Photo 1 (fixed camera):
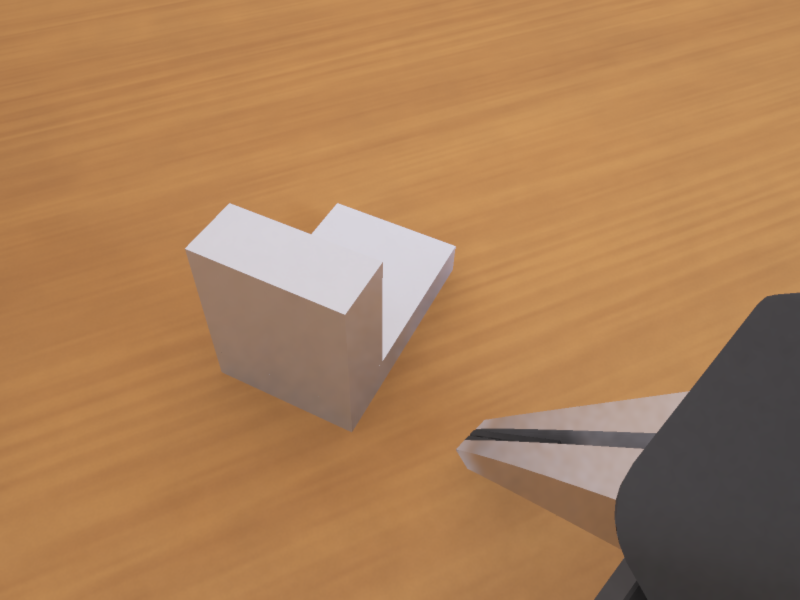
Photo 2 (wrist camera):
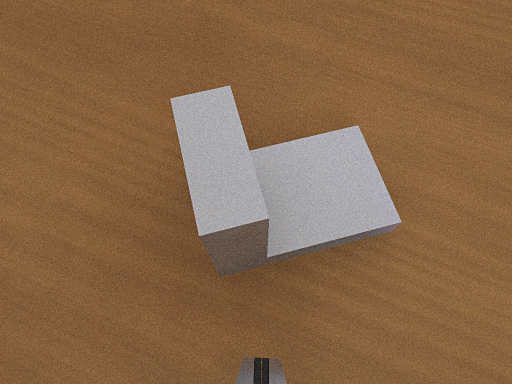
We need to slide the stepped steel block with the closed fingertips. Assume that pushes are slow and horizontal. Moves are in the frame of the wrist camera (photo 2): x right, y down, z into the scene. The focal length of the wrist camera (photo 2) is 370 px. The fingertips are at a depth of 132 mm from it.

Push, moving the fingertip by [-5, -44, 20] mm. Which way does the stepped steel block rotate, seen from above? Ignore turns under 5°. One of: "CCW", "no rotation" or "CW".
CW
